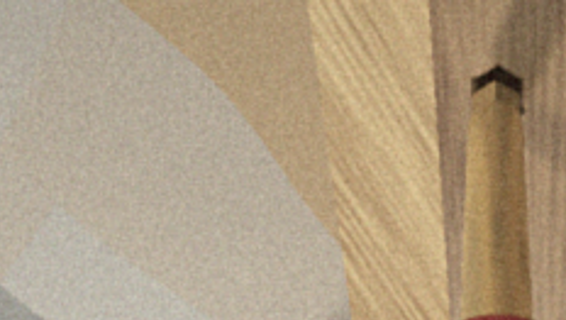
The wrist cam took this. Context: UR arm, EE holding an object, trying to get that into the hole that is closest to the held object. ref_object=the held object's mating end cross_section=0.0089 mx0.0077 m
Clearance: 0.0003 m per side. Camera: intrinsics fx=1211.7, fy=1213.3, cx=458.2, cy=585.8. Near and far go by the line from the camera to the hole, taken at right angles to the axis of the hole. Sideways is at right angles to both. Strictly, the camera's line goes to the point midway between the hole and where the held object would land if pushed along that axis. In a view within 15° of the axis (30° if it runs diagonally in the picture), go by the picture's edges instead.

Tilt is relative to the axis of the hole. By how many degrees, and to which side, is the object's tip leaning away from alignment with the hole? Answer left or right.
10 degrees, left
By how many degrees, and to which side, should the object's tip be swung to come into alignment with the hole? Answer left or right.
10 degrees, right
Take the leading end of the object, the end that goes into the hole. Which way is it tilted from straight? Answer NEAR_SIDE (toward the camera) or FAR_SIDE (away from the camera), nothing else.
FAR_SIDE
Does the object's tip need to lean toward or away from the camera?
It needs to lean toward the camera.
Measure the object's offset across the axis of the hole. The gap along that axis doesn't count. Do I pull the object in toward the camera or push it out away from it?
Pull it in toward the camera, 0.9 mm.
